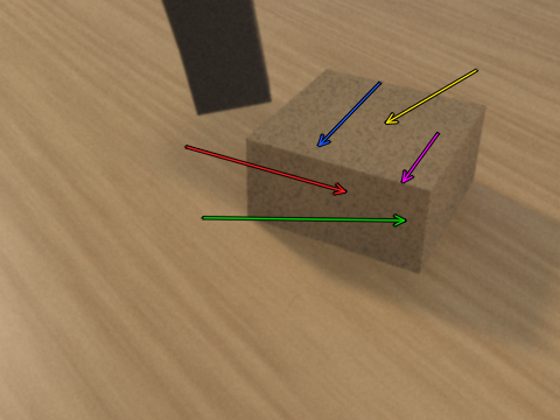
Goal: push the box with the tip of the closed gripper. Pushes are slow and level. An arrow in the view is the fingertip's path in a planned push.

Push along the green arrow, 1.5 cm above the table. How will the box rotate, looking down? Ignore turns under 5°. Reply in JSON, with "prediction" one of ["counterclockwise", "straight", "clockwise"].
{"prediction": "counterclockwise"}
